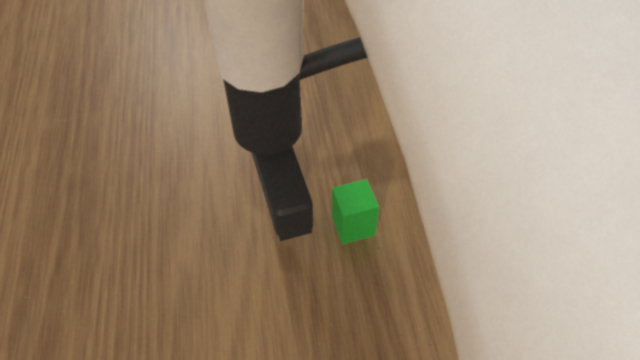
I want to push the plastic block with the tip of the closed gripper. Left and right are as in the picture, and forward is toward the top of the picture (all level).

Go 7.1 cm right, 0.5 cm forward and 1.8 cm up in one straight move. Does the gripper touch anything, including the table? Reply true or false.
true
